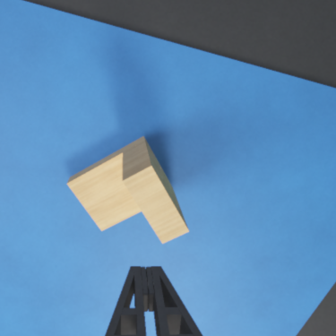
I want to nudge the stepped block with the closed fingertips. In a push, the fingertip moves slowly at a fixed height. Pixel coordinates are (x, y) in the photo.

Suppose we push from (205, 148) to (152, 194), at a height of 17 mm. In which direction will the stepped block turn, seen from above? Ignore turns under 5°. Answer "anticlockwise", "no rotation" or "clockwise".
clockwise
